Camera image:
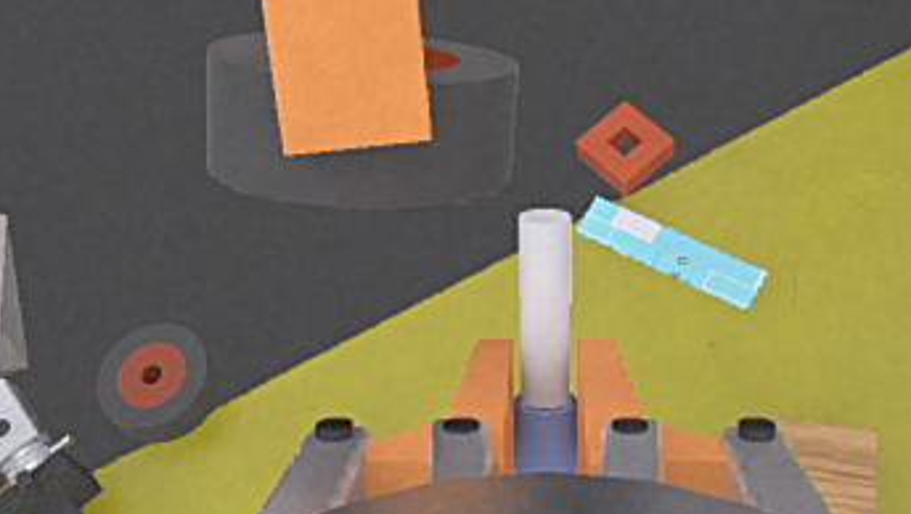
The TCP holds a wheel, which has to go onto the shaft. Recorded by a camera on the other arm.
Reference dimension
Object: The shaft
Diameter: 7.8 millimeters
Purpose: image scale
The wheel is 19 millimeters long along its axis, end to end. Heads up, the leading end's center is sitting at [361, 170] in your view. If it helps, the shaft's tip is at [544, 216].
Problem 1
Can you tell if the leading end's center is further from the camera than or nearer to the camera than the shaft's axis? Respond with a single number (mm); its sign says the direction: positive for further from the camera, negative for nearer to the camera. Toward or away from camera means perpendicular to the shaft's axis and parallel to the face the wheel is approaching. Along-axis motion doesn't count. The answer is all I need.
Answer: 13.8

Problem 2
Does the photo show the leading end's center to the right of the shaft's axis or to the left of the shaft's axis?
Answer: left

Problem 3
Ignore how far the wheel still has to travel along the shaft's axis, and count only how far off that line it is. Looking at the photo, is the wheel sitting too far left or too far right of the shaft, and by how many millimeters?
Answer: Too far left, 28.1 mm

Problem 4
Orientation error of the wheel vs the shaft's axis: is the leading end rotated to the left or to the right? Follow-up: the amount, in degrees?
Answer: 5° left
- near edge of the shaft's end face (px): [546, 223]
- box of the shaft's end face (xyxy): [518, 209, 569, 223]
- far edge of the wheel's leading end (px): [370, 137]
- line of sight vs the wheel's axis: 75°
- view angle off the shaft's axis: 74°
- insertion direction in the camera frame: [0.00, 0.96, 0.27]
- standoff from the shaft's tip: 4.4 mm
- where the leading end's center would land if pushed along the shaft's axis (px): [363, 197]
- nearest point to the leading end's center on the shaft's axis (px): [544, 188]
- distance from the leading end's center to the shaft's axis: 31.3 mm
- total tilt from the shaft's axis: 5°
